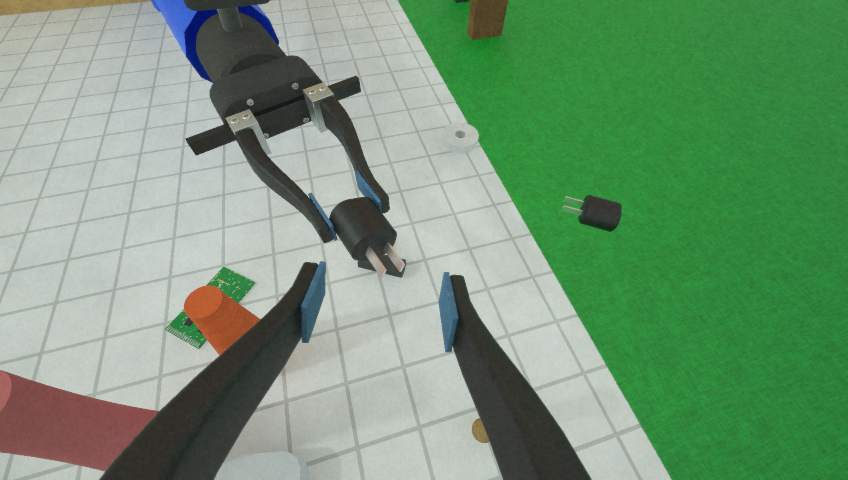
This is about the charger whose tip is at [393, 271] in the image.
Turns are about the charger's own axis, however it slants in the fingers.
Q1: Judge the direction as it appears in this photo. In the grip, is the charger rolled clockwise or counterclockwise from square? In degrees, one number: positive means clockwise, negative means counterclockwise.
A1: +24
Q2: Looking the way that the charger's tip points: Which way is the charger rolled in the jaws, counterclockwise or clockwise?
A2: counterclockwise
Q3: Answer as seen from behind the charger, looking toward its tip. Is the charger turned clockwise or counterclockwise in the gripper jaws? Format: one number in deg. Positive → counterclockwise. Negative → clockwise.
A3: +24
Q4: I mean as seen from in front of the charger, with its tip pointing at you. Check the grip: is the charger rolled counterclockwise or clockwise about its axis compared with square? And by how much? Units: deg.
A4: clockwise, 24°
